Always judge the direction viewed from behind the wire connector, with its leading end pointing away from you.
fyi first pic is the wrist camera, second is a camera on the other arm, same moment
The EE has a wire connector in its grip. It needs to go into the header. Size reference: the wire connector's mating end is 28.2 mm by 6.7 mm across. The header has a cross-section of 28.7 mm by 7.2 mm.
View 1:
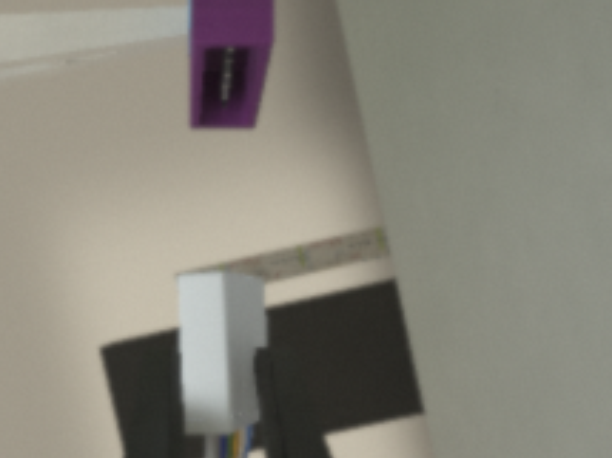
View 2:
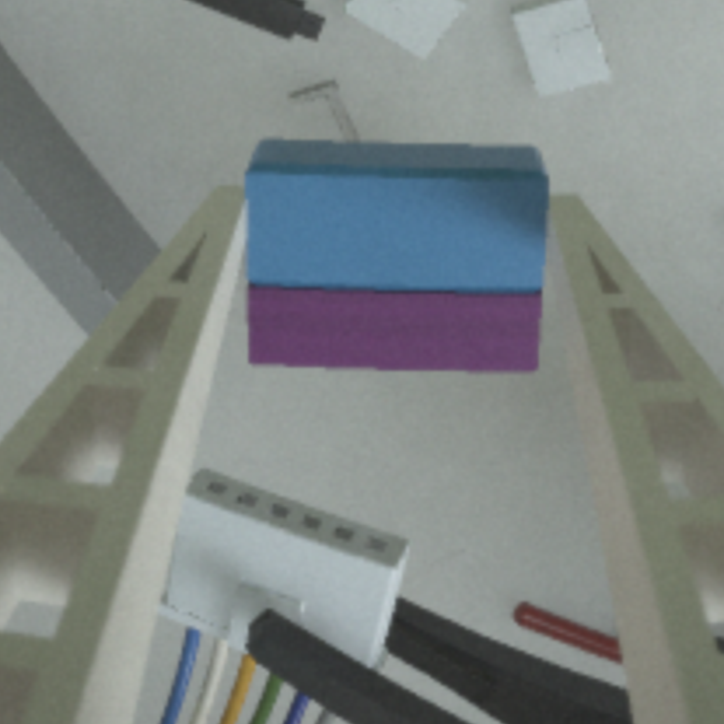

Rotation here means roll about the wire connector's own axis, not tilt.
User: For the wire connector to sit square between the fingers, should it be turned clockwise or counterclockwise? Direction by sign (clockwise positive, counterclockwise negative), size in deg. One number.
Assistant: 16
